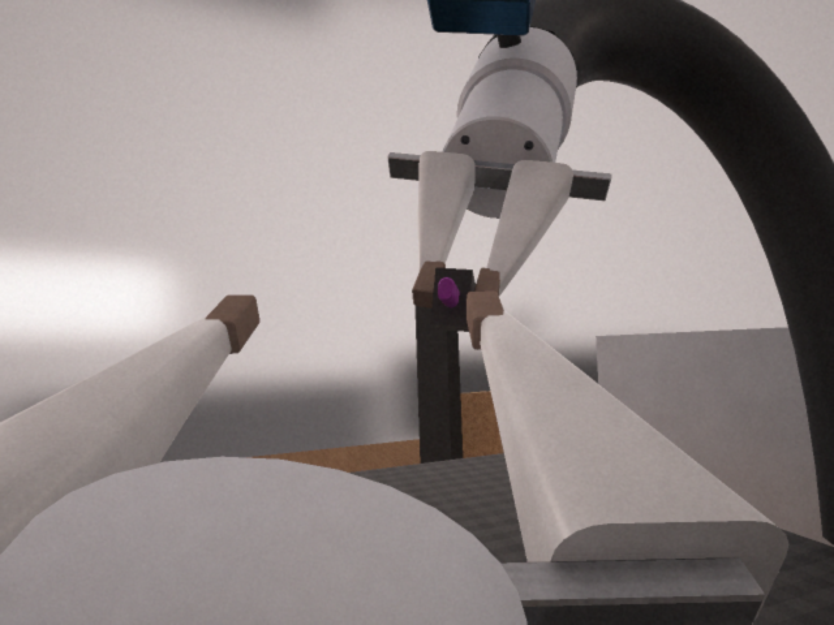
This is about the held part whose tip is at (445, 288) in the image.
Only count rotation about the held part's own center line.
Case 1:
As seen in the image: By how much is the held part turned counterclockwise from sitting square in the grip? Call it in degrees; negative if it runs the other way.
5
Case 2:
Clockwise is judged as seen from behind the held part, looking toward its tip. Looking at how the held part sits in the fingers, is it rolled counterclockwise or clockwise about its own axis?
Clockwise
